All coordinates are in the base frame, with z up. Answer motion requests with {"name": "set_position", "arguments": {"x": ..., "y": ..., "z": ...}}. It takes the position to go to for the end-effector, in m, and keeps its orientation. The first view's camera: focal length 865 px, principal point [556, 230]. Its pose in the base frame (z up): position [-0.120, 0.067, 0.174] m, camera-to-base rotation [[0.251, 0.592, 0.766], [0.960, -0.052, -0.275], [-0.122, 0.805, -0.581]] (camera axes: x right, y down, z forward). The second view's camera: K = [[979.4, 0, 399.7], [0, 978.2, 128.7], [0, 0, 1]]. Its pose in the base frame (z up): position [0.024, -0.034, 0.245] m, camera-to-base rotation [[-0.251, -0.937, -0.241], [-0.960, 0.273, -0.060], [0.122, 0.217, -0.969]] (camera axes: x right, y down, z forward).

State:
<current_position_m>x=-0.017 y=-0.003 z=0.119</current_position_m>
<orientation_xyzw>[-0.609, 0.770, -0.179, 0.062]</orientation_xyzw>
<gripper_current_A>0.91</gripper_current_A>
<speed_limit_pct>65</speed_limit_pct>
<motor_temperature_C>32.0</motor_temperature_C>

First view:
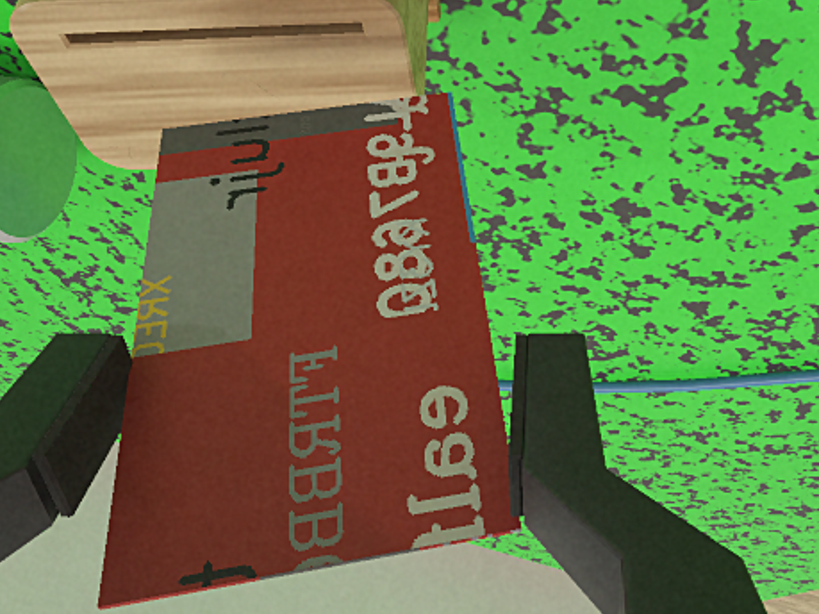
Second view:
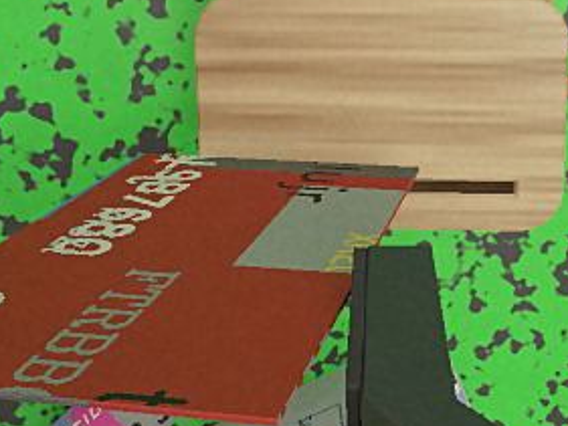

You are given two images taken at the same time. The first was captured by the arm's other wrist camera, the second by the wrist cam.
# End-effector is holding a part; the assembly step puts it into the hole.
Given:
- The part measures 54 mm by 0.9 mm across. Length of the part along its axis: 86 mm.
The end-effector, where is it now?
x=-0.017 y=-0.003 z=0.119
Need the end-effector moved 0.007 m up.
{"name": "set_position", "arguments": {"x": -0.017, "y": -0.003, "z": 0.126}}
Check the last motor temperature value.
32.0 C
